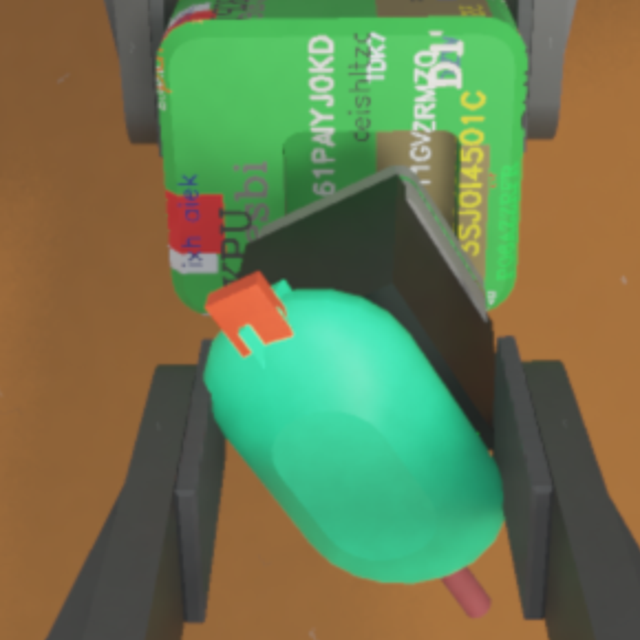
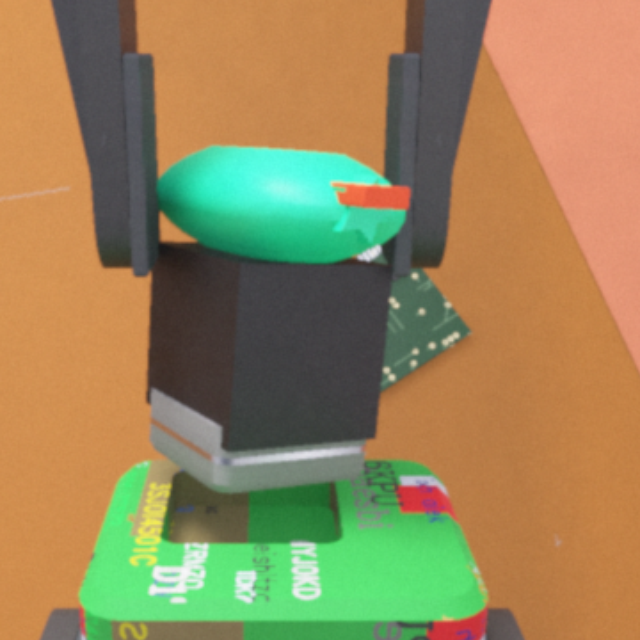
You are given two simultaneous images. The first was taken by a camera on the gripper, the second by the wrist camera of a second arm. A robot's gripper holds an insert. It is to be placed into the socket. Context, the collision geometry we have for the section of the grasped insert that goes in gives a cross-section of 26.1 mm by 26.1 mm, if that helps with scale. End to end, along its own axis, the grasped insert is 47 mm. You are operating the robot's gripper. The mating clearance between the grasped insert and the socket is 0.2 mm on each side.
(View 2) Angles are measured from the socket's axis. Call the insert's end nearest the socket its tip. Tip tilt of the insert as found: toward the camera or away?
As found, the tip is tilted 5.8° toward the camera.
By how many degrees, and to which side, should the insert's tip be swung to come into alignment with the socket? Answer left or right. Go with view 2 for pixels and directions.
4.2 degrees, right
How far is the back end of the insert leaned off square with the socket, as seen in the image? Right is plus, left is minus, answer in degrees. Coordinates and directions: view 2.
4.2°
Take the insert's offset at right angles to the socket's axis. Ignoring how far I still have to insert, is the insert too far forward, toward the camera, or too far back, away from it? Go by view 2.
It's too far back.
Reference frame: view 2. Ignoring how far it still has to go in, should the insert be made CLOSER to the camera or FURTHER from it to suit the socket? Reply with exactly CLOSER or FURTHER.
CLOSER
